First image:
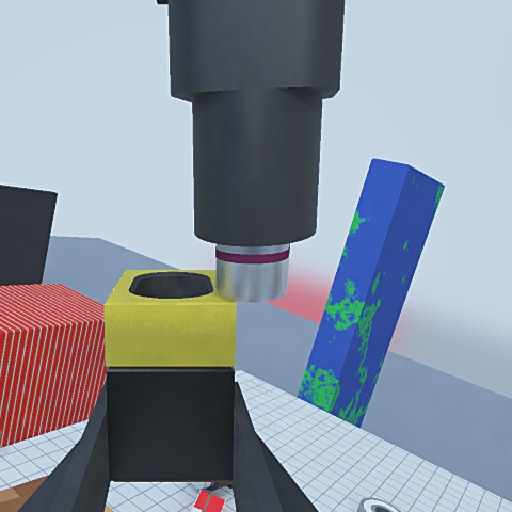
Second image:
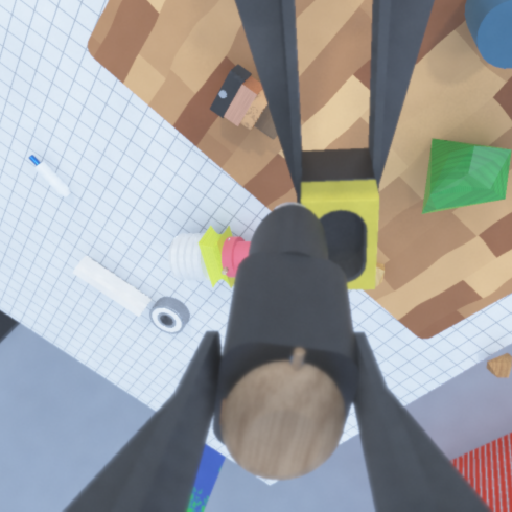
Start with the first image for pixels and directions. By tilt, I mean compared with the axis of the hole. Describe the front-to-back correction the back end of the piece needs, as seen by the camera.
Leaning away from the camera

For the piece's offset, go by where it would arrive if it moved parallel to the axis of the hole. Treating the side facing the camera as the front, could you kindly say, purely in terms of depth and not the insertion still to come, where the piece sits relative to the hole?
In front of it

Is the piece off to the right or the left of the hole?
It's off to the right.

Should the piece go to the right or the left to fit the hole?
It should go to the left.
